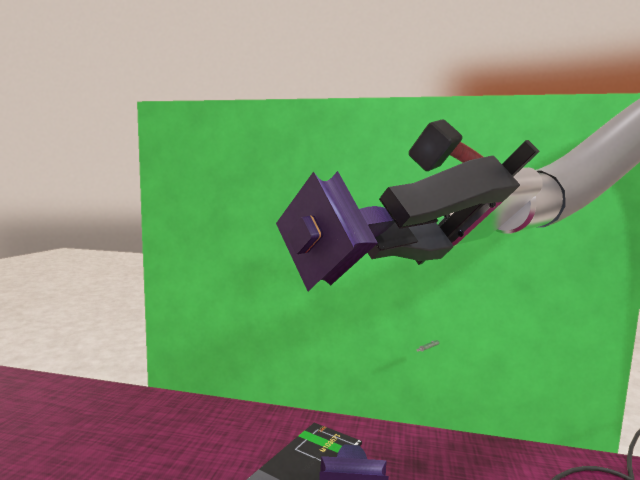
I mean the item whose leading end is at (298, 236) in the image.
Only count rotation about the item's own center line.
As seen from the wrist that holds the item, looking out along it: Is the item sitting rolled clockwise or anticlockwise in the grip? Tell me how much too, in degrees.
anticlockwise, 6°

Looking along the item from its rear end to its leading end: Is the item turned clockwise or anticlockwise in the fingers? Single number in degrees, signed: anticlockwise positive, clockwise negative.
6

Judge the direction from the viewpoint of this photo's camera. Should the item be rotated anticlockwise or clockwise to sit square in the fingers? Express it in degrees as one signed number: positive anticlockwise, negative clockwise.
6
